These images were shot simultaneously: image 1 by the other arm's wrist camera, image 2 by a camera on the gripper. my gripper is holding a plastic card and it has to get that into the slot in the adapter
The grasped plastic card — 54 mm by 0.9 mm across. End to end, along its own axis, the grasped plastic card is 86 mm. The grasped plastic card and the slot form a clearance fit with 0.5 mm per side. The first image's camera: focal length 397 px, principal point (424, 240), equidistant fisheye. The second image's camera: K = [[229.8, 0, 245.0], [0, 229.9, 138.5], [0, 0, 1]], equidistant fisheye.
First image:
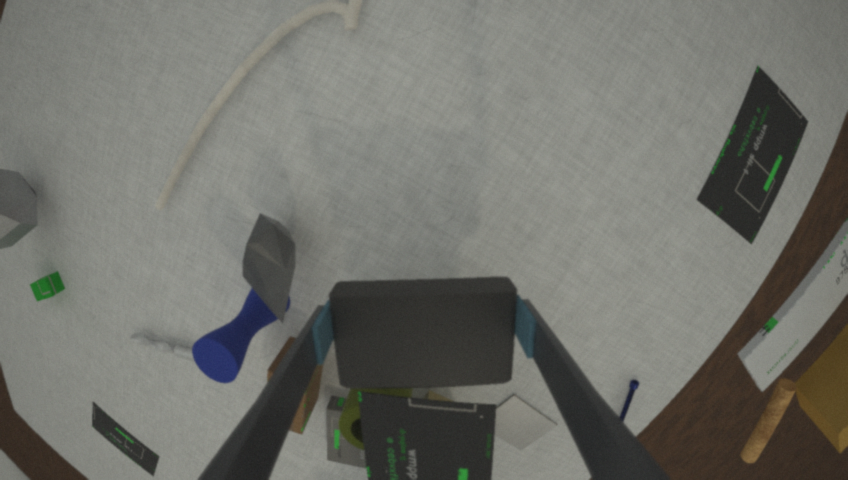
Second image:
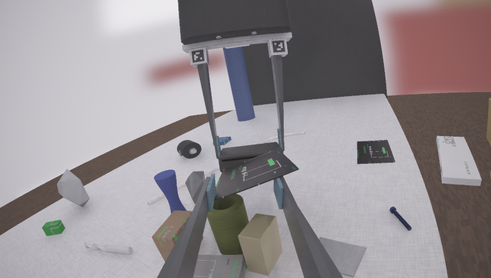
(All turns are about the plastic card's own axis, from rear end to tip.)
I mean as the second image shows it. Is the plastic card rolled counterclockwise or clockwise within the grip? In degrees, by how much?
counterclockwise, 19.3°

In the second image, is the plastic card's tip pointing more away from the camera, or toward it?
away

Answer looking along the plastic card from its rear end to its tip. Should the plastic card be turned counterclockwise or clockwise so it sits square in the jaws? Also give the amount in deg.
clockwise, 19.3°
